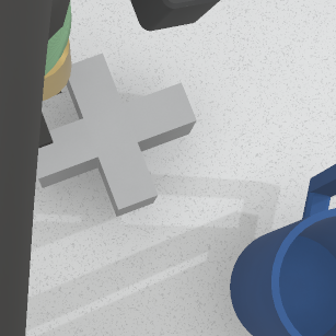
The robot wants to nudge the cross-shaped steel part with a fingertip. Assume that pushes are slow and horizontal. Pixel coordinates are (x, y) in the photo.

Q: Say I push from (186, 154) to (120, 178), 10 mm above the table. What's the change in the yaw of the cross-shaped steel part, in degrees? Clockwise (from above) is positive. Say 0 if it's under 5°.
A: 18
